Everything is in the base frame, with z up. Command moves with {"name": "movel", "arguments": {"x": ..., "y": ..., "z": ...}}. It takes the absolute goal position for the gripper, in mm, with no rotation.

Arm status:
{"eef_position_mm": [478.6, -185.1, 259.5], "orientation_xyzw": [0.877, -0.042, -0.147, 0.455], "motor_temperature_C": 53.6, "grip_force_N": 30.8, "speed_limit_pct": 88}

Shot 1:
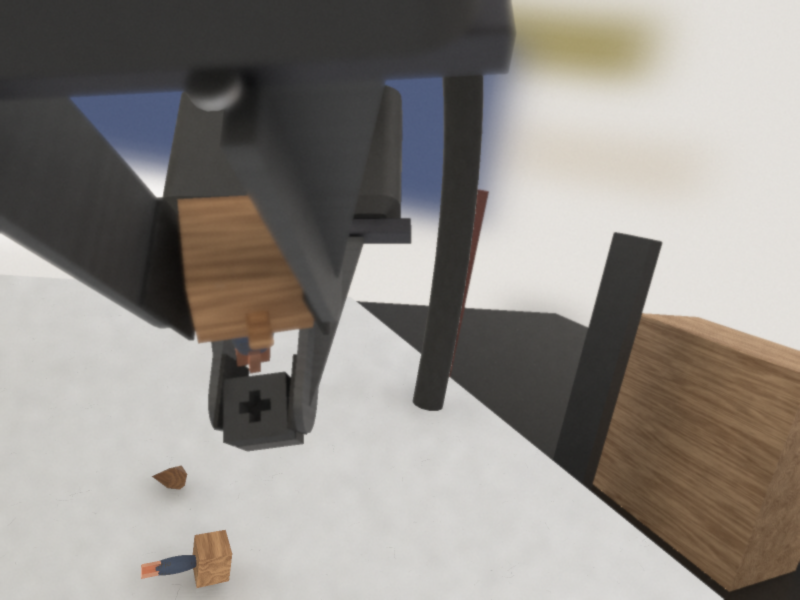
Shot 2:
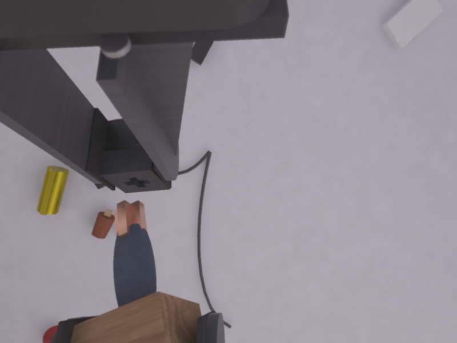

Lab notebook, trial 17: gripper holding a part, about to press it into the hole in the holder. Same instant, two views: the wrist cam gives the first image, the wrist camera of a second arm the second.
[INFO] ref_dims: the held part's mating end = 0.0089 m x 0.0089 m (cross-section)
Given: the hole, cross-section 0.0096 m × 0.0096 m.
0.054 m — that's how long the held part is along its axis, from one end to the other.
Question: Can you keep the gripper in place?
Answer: {"name": "movel", "arguments": {"x": 478.6, "y": -185.1, "z": 259.5}}
